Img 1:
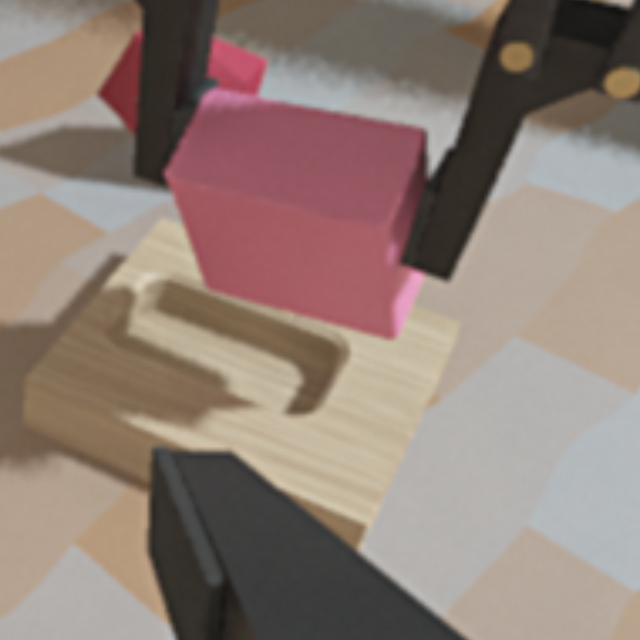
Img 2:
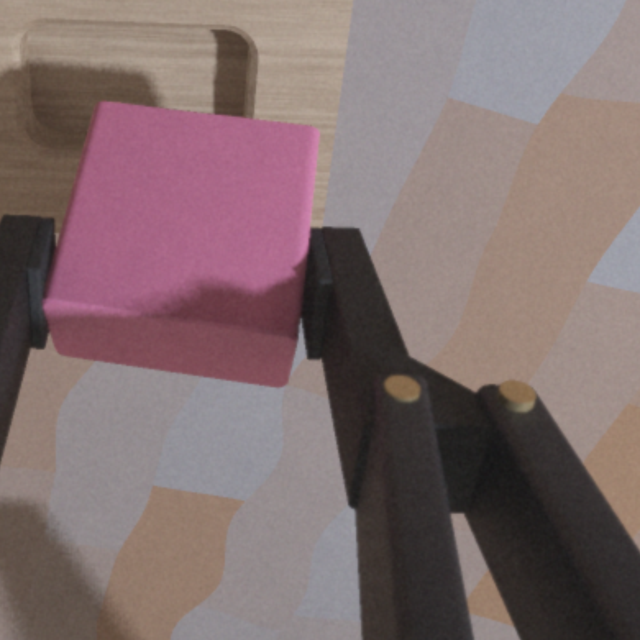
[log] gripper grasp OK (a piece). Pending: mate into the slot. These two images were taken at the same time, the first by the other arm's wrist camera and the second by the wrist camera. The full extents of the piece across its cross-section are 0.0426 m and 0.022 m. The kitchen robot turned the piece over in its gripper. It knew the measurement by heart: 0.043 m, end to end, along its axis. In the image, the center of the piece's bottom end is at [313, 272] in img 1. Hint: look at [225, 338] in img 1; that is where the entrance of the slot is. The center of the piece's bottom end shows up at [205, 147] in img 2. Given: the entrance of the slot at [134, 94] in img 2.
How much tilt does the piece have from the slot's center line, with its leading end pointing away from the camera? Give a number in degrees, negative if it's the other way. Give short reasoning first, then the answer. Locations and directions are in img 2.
Leading end at [205, 147]
30 mm back along its center line: [180, 279]
If it were straight, that would be at [206, 225]
The difference has a component of 66.2 px farther from the camera
At about 4.87 px/mm, that's 66.2 / 4.87 = 13.6 mm
Its tail end leans asin(13.6 / 30) = 27° that way, so its leading end points closer to the camera
Answer: -27

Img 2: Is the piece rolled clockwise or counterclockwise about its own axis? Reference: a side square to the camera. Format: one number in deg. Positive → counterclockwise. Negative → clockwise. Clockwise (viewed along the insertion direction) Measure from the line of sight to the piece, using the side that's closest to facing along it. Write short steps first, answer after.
Across its leading end, its midline runs from [101, 134] to [311, 160]
Square to the camera, that would run from [101, 128] to [309, 166]
So it's rolled about 6° counterclockwise
Answer: +6

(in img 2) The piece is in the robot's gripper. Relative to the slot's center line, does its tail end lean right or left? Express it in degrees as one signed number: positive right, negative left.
-6
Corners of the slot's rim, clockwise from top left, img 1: [154, 268], [351, 341], [307, 418], [100, 335]
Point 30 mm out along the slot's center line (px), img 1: [247, 235]
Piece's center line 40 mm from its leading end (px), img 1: [293, 164]
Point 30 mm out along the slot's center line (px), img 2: [124, 154]
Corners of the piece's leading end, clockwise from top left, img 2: [97, 100], [318, 126], [305, 191], [106, 166]
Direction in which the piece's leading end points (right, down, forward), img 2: [0.17, -0.84, 0.51]
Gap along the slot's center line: 26.3 mm
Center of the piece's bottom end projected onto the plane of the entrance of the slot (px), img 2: [205, 95]
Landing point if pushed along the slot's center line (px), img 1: [289, 362]
